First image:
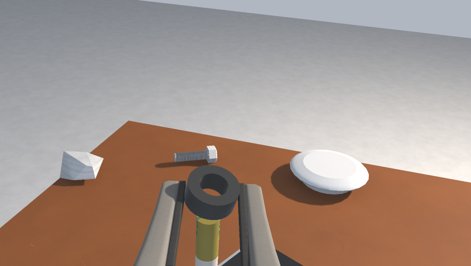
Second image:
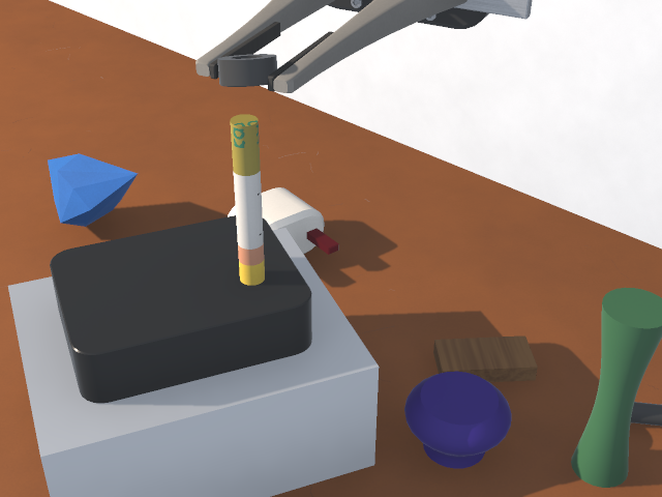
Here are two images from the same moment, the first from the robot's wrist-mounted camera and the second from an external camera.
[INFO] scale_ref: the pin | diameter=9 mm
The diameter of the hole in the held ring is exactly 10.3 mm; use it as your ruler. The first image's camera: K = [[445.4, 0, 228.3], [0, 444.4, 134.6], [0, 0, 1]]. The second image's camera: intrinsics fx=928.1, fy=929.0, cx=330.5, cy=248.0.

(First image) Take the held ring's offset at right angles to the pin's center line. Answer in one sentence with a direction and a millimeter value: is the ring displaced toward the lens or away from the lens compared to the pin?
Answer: It is displaced 4.3 mm toward the lens.
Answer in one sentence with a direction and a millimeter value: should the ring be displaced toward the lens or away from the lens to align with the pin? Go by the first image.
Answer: It should be displaced 4.3 mm away from the lens.
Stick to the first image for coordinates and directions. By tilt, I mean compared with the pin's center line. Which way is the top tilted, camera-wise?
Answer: Toward the camera.
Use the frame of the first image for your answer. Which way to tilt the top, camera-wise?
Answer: Away from the camera.
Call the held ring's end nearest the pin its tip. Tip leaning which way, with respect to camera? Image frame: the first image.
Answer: Away from the camera.
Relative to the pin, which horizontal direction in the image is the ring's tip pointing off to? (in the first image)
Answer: Left
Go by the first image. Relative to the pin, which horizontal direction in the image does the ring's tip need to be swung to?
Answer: Right
